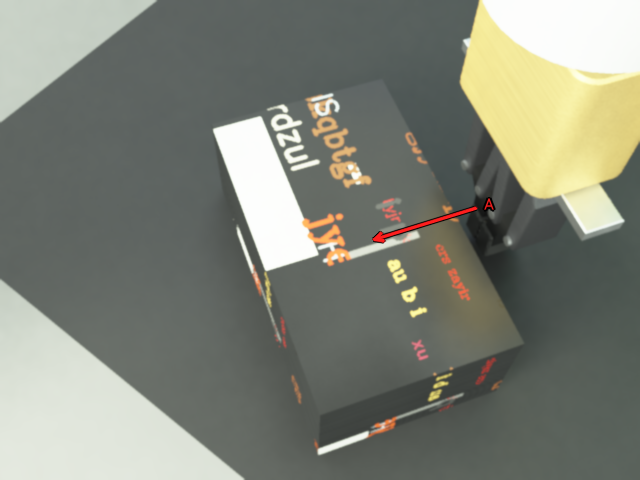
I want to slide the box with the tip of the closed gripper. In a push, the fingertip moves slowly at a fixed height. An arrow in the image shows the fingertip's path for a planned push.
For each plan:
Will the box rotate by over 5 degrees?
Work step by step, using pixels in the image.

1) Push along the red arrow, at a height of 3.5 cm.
Center of mass: (352, 255)
Path: (475, 208) to (374, 239)
The line of the push goes through the center of mass.
That leaves almost no lever to turn it.
Answer: No.
